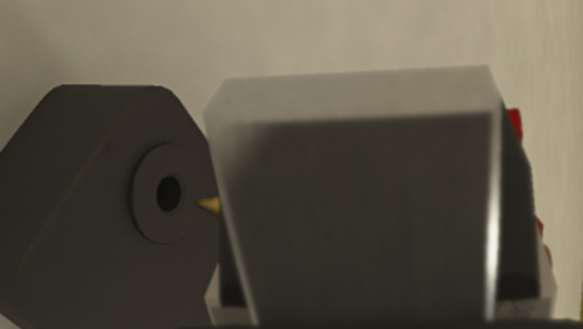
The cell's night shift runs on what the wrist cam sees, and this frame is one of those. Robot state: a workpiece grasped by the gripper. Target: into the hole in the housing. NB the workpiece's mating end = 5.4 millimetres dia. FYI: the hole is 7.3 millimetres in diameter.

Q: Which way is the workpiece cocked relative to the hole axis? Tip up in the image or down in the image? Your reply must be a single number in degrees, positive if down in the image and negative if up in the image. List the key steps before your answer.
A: Tip at (194, 202)
10 mm back along its center line: (239, 212)
If it were straight, that would be at (235, 209)
The difference has a component of 2.1 px down in the image
At about 5.61 px/mm, that's 2.1 / 5.61 = 0.4 mm
Its back end leans asin(0.4 / 10) = 2° that way, so its tip points up in the image
Answer: -2

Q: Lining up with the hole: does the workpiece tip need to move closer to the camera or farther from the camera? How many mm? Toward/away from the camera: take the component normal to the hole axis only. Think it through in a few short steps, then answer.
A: Tip at (194, 202), hole at (171, 194)
Gap along the axis ≈ 11.7 mm
Pushed straight in, it lands at (152, 195)
Its miss has a component of 19.3 px closer to the camera
Scale that way ≈ 3.49 px/mm
Offset = 19.3 / 3.49 = 5.5 mm
Answer: Farther, 5.5 mm

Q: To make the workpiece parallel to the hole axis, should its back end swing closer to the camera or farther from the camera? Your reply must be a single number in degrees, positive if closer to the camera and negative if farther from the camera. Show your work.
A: Tip at (194, 202)
10 mm back along its center line: (239, 212)
If it were straight, that would be at (235, 209)
The difference has a component of 4.1 px farther from the camera
At about 3.49 px/mm, that's 4.1 / 3.49 = 1.2 mm
Its back end leans asin(1.2 / 10) = 7° that way, so its tip points closer to the camera
Answer: 7
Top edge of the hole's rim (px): (174, 176)
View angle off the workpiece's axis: 54°
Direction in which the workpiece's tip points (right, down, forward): [-0.95, -0.06, 0.32]
